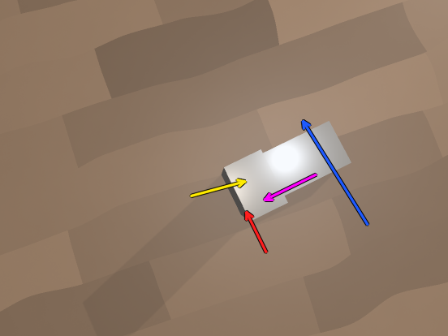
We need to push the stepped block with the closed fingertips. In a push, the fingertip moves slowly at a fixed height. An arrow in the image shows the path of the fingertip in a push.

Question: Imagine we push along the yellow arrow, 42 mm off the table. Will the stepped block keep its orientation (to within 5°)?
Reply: Yes.
